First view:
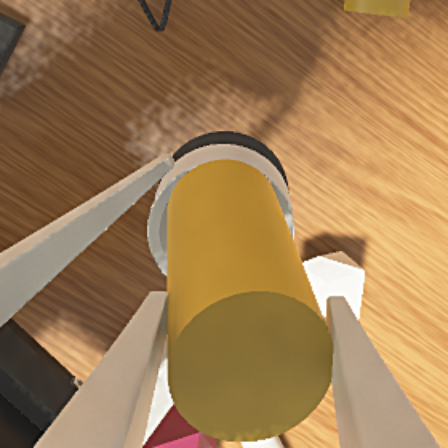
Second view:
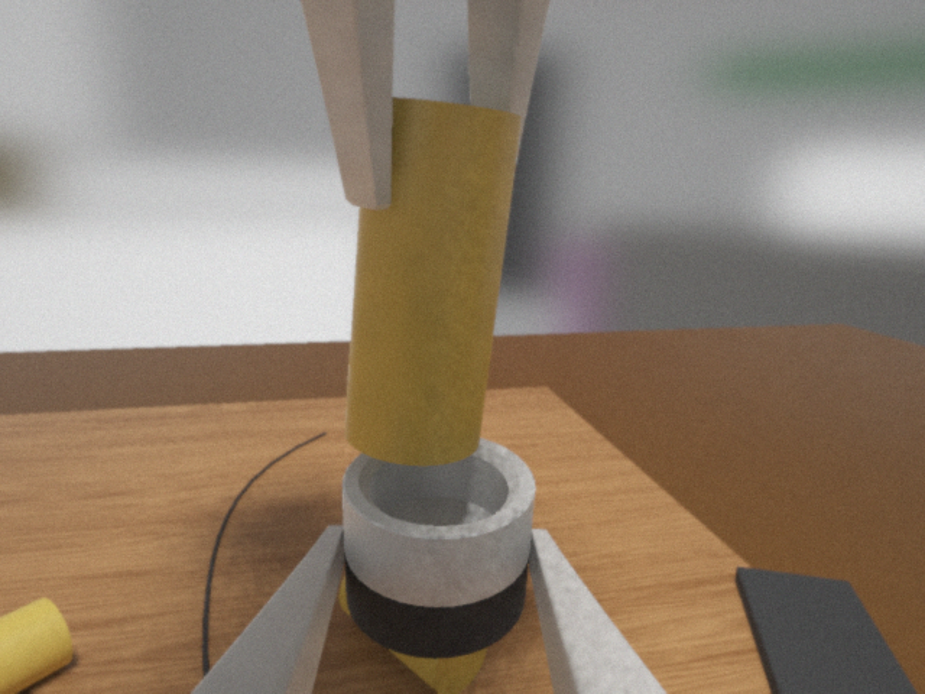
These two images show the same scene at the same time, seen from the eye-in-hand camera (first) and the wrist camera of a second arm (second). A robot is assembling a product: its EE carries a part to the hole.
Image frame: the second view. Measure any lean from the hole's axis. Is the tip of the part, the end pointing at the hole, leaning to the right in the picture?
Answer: No
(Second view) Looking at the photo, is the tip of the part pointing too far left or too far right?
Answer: It's pointing too far left.
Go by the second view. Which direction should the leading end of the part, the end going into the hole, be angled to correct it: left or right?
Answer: right
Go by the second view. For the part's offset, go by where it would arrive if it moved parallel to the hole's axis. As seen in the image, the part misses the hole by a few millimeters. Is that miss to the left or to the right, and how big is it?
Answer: To the left, 5.6 mm
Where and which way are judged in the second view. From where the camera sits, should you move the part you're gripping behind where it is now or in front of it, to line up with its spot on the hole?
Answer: In front
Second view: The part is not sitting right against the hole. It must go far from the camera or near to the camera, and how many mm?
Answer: Near to the camera, by 6.1 mm.
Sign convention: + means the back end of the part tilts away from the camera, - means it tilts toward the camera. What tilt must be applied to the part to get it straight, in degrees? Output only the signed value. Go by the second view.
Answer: -4
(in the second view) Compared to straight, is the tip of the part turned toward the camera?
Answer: Yes
